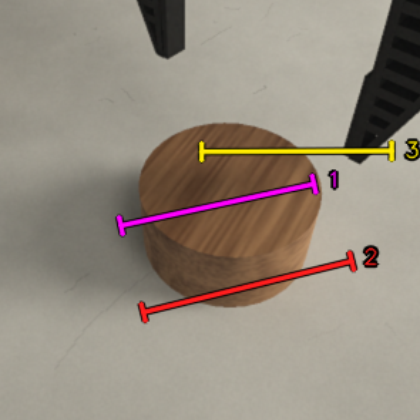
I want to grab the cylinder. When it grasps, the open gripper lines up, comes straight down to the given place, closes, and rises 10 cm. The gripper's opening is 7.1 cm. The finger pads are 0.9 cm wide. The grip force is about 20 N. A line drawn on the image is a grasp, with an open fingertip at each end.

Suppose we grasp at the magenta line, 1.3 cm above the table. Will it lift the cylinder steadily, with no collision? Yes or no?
Yes
